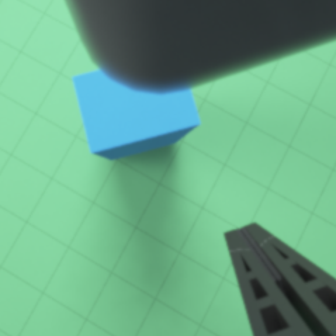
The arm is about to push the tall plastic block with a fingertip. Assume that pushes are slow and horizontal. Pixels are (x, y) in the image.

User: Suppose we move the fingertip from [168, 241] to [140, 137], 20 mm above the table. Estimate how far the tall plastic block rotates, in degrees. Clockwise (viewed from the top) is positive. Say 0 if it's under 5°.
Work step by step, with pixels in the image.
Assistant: In the image, it goes mostly up.
The center of mass is at [136, 118]. Projected to the push's height, it's at [137, 125].
The push's line passes through the center of mass.
Pushing up, through the center of mass, slides it with almost no turn.
Answer: 0
